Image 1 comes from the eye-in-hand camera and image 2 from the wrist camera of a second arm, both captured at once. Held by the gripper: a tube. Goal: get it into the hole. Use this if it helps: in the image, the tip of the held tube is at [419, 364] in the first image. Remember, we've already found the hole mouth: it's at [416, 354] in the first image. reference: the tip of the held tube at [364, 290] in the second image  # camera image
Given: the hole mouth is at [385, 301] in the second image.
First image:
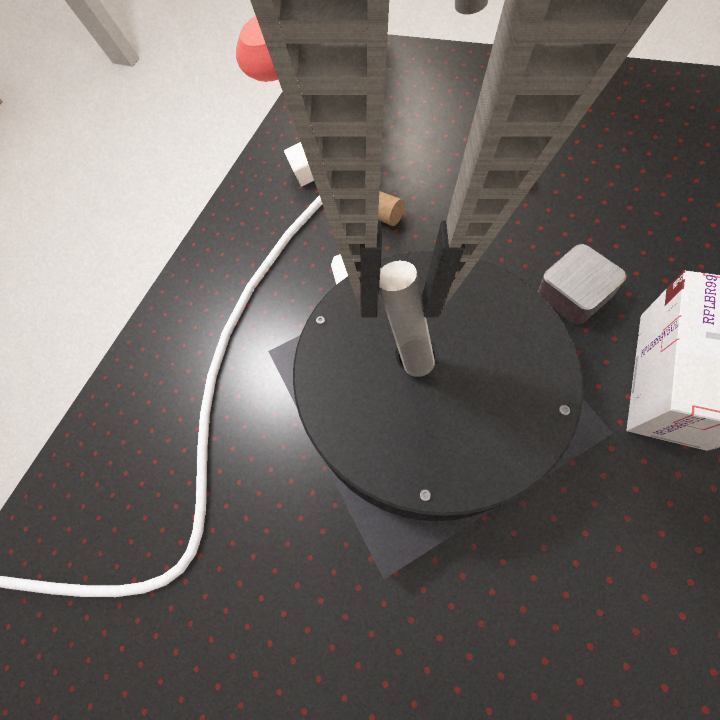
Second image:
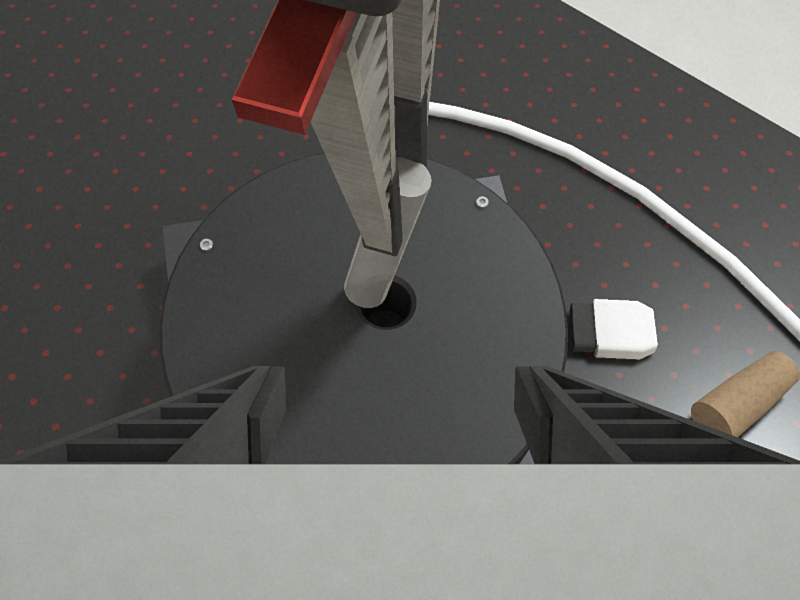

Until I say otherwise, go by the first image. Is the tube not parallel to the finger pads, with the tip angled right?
yes

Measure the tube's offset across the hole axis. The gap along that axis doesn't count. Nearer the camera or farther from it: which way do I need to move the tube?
Farther from it.

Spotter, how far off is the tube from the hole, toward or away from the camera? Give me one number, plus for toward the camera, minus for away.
+8 mm

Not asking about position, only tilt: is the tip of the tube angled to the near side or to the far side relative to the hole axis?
near side

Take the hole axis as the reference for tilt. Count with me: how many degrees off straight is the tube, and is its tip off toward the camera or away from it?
6 degrees, toward the camera.

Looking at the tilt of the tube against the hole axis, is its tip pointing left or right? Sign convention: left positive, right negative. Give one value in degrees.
-12

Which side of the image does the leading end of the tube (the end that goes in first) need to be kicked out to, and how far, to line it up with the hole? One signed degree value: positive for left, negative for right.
12°

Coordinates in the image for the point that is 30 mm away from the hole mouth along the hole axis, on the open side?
[420, 324]

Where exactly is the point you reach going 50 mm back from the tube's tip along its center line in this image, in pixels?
[402, 297]

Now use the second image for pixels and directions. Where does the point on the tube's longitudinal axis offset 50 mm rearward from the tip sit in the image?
[396, 203]

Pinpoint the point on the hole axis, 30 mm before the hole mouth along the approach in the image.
[388, 262]

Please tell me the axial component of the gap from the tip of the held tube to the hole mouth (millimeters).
5 mm

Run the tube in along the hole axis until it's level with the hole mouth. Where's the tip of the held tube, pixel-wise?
[364, 296]

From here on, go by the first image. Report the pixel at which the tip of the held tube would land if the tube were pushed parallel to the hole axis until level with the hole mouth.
[418, 368]

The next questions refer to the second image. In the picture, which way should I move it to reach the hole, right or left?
right

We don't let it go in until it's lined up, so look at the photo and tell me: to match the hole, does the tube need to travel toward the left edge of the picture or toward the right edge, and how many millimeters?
Toward the right edge, 8 mm
